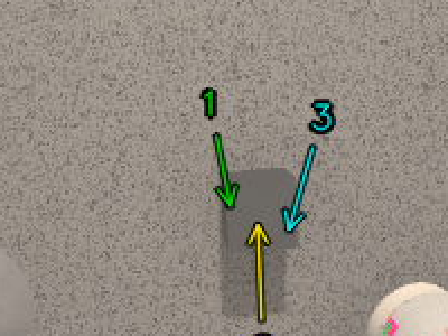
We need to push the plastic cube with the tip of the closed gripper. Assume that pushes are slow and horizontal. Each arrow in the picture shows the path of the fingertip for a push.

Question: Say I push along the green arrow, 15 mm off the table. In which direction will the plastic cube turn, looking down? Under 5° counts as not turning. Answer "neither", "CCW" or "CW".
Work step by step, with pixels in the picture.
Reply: The push goes from (216, 135) to (230, 205).
In the picture, it goes mostly down.
The center of mass is at (258, 208).
The push's line passes left of the center of mass.
Pushing down, left of the center of mass, turns it counterclockwise.
Answer: CCW
